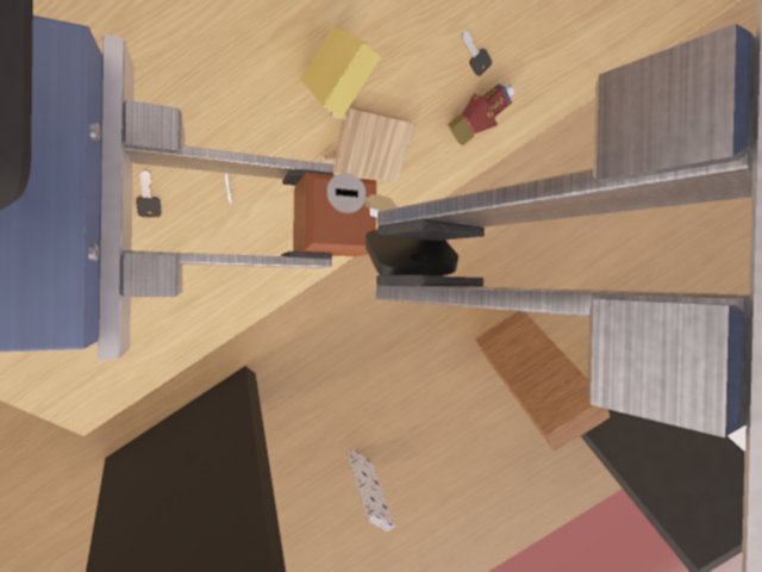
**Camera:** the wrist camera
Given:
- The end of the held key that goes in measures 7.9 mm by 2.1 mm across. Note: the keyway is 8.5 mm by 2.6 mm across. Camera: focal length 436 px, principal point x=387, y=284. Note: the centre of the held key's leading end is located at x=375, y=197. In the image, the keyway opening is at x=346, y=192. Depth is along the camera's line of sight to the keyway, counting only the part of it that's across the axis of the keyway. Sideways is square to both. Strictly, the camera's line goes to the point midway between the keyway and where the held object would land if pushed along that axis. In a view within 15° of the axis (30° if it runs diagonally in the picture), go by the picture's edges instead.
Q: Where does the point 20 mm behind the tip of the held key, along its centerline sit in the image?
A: x=393, y=226
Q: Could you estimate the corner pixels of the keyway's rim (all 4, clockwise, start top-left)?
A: x=334, y=188, x=358, y=190, x=358, y=197, x=334, y=195
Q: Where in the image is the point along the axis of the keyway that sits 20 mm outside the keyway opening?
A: x=364, y=181
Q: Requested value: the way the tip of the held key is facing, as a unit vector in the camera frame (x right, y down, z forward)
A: [-0.27, -0.53, 0.80]
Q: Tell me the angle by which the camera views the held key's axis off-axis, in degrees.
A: 26.3
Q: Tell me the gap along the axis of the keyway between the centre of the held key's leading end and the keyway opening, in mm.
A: 23.5
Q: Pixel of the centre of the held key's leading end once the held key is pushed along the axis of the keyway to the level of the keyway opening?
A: x=353, y=209
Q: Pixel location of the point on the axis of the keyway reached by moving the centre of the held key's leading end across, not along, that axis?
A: x=367, y=178
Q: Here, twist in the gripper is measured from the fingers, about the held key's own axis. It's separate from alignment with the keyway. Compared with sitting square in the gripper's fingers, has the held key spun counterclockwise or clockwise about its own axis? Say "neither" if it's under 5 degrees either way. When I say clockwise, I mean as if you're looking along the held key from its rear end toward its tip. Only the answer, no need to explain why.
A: counterclockwise
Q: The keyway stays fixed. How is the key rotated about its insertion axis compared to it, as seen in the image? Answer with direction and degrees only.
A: counterclockwise 8.0 degrees
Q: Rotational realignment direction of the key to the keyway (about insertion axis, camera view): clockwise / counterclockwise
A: clockwise
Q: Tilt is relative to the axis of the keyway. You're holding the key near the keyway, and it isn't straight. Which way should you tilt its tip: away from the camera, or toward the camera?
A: toward
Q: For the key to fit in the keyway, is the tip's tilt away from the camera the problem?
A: Yes
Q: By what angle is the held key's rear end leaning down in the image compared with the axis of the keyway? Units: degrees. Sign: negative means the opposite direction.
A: 25.0
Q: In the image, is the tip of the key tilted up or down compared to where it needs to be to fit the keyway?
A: up
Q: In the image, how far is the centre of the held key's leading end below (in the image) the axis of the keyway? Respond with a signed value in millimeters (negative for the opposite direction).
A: 6.0
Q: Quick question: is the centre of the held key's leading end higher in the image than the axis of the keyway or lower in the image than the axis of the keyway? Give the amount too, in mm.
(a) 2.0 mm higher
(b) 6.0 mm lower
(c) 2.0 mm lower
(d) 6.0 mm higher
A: b
